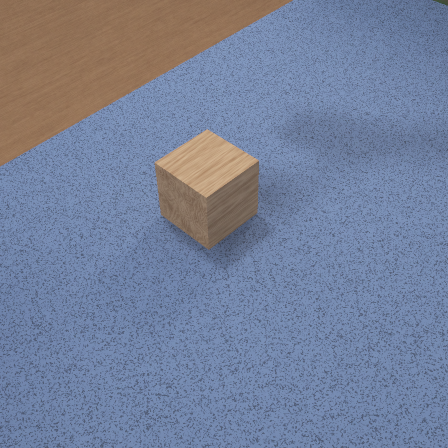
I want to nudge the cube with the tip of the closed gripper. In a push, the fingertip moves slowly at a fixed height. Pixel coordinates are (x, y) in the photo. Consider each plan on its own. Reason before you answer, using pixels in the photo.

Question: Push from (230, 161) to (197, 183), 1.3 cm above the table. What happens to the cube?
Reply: Center of mass: (208, 188)
Looking along the push, its line passes 2.7 cm right of the center of mass.
Pushing on the right turns it counterclockwise.
Answer: It slides, and turns counterclockwise by about 25° (seen from above).

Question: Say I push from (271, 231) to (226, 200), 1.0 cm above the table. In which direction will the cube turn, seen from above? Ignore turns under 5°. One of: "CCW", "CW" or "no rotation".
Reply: Center of mass: (208, 188)
Looking along the push, its line passes 1.6 cm right of the center of mass.
Pushing on the right turns it counterclockwise.
Answer: CCW

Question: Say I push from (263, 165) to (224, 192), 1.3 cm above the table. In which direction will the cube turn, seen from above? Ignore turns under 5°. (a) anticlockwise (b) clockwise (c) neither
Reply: Center of mass: (208, 188)
The line of the push goes through the center of mass.
That leaves almost no lever to turn it.
Answer: c
